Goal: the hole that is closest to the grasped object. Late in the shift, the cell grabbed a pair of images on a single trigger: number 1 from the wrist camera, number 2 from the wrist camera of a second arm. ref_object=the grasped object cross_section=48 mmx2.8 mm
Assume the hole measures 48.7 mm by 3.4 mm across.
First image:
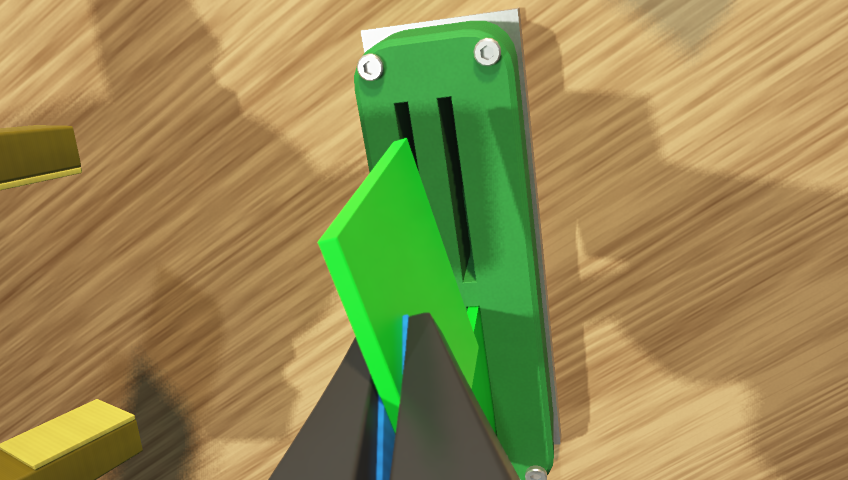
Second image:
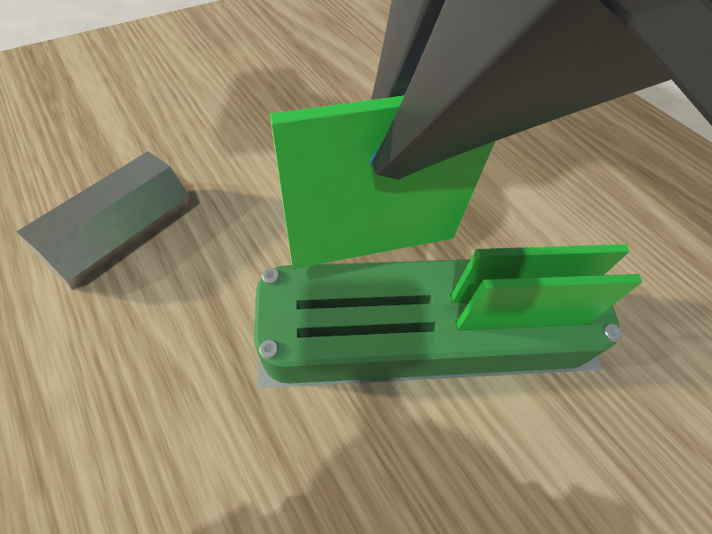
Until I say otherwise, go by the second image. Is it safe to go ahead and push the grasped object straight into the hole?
Not yet. Roll the grasped object 10° clockwise, as seen from its tail end. Then guide it straight in.
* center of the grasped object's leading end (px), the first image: [438, 248]
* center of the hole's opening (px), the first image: [457, 194]
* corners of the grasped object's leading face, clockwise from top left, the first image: [393, 141], [406, 137], [478, 346], [466, 349]
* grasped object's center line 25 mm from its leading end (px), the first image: [418, 303]
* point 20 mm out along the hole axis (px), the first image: [447, 222]
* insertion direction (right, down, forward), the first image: [0.15, -0.37, 0.92]
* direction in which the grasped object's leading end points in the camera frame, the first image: [0.15, -0.37, 0.92]
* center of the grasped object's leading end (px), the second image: [374, 249]
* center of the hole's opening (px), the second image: [365, 301]
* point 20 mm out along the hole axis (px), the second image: [369, 275]
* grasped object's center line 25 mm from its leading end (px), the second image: [382, 195]
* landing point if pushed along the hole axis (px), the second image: [365, 301]
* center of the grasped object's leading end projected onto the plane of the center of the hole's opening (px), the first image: [457, 194]
